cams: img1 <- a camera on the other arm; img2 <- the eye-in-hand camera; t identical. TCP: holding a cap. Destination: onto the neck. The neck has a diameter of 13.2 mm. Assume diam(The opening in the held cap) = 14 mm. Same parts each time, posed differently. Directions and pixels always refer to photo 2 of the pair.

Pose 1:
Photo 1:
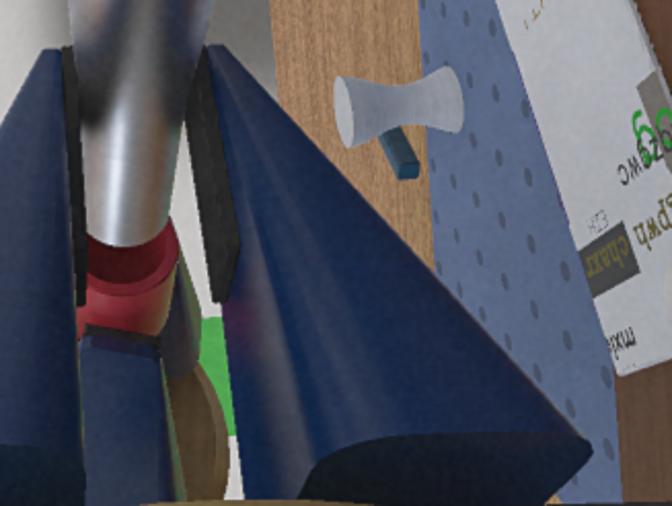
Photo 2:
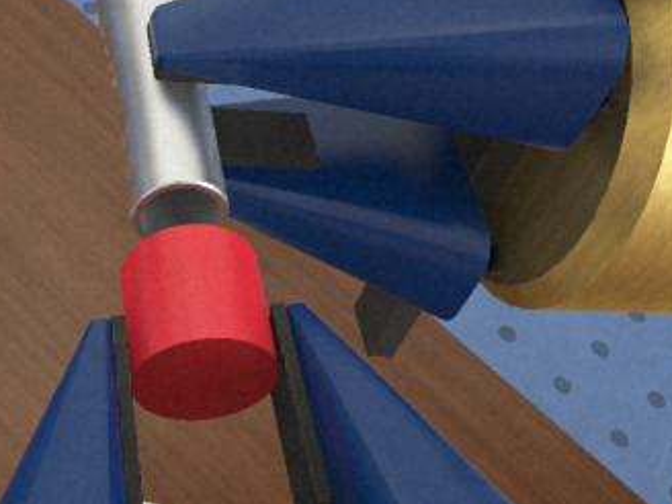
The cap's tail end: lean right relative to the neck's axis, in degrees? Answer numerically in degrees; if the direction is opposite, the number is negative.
0
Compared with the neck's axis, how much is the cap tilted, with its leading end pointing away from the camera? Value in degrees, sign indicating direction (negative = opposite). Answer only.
0

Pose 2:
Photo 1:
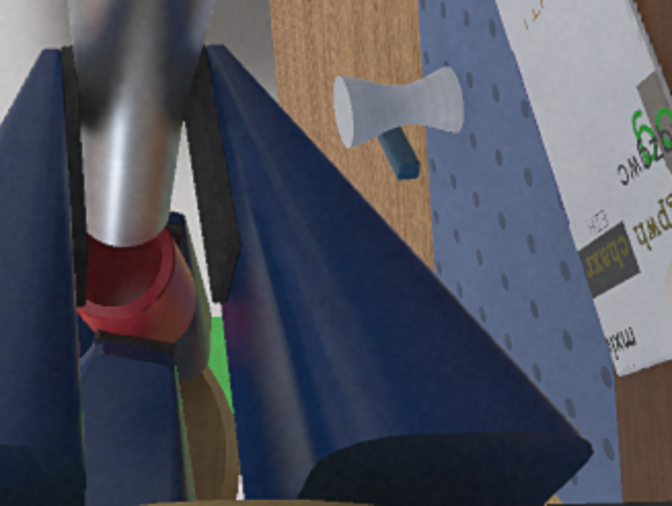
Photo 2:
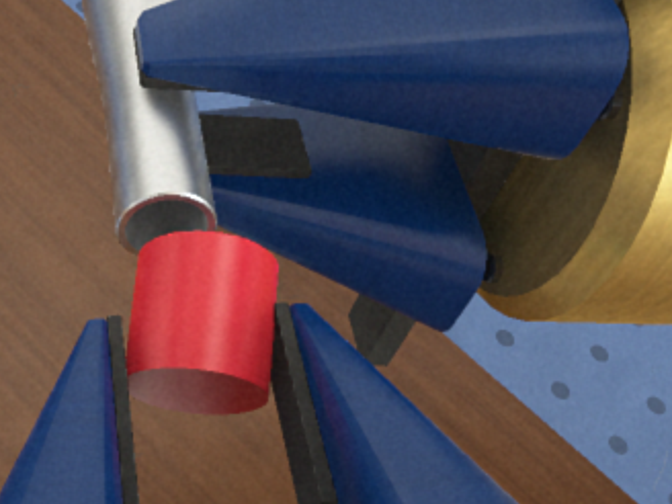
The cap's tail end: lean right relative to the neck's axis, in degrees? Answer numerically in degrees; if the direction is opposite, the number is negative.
-13
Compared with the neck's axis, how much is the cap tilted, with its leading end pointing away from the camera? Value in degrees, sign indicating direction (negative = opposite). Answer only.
-14

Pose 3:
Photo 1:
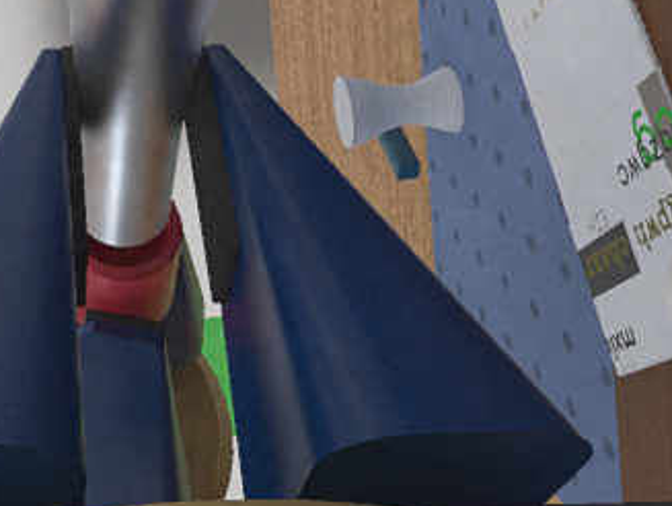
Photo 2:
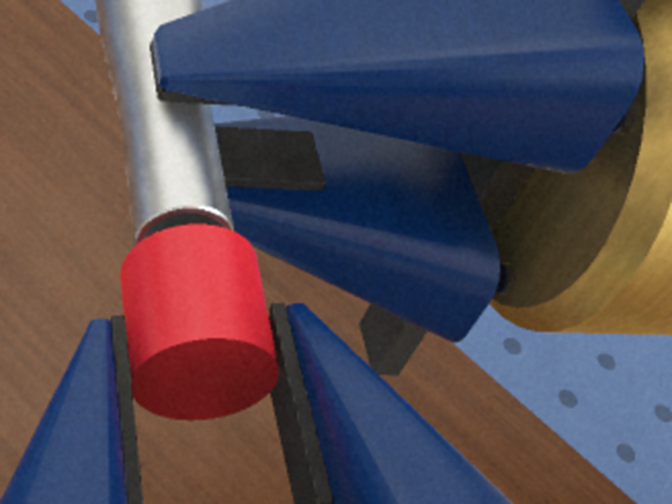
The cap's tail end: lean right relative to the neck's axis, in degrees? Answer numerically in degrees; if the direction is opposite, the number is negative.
0
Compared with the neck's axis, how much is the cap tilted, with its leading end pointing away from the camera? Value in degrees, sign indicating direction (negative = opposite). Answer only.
0

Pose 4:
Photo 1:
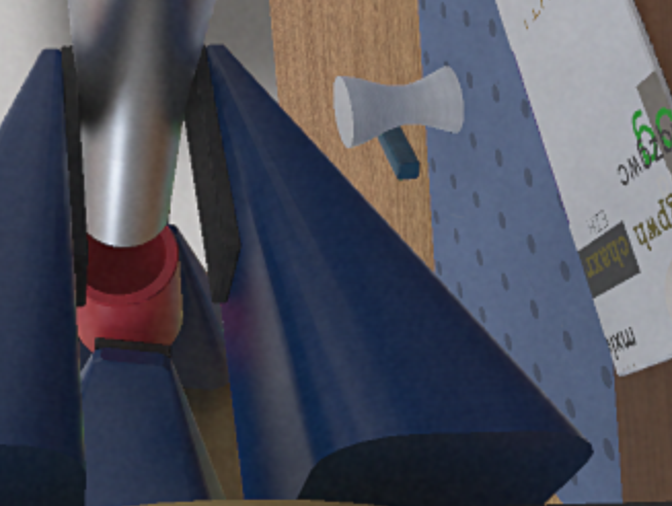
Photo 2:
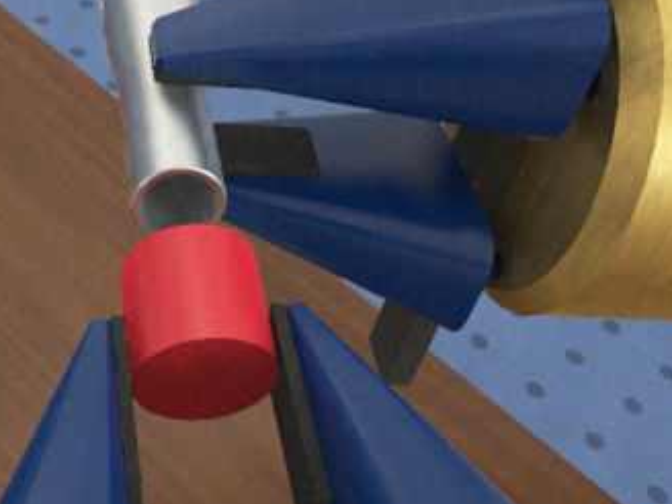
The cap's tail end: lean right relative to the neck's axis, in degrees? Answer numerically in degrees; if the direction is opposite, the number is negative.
0
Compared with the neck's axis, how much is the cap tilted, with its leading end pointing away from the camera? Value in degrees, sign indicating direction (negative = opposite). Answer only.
-7

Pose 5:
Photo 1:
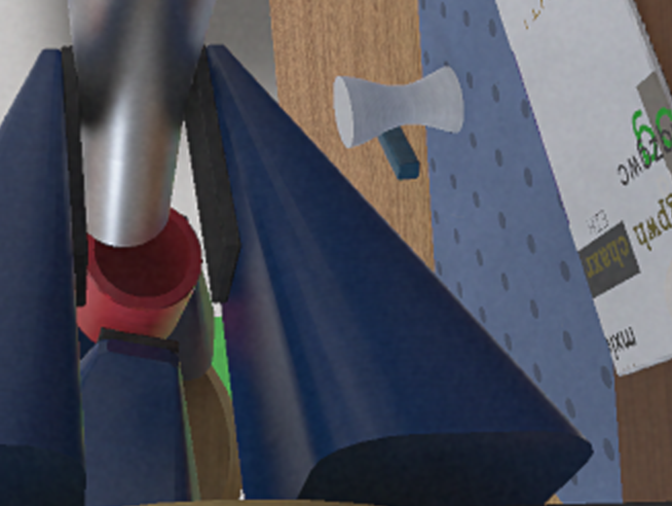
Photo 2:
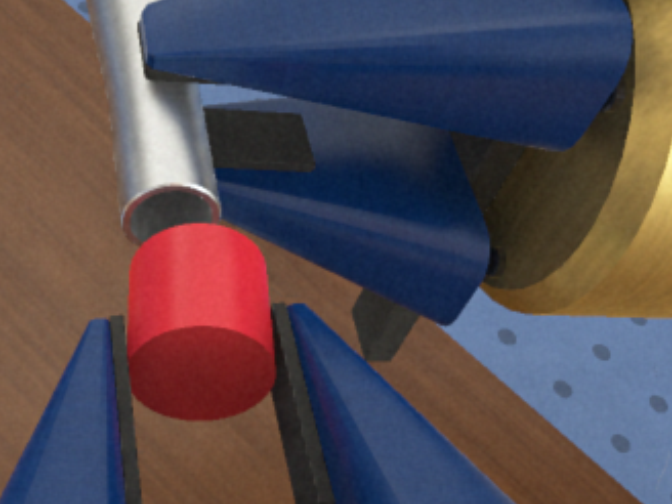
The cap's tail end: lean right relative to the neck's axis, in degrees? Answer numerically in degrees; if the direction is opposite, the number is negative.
-5
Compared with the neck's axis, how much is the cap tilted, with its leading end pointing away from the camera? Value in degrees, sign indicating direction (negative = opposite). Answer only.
7

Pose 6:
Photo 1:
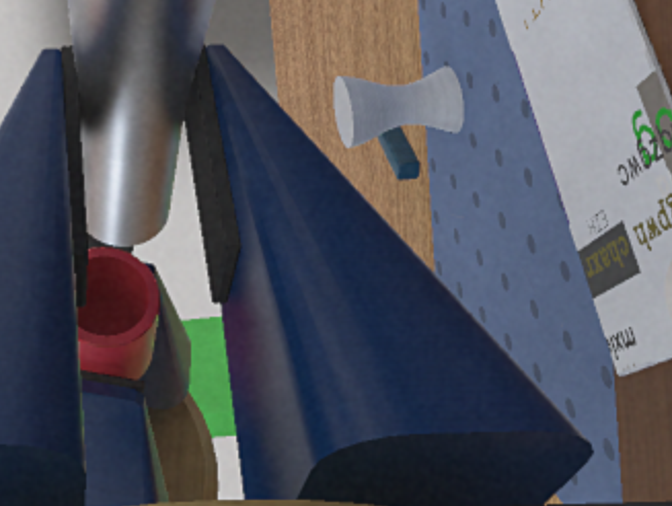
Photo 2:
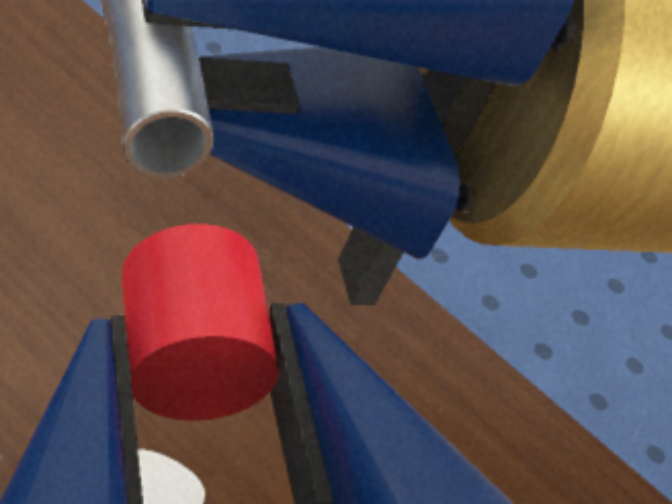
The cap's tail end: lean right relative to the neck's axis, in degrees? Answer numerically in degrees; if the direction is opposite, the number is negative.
-1
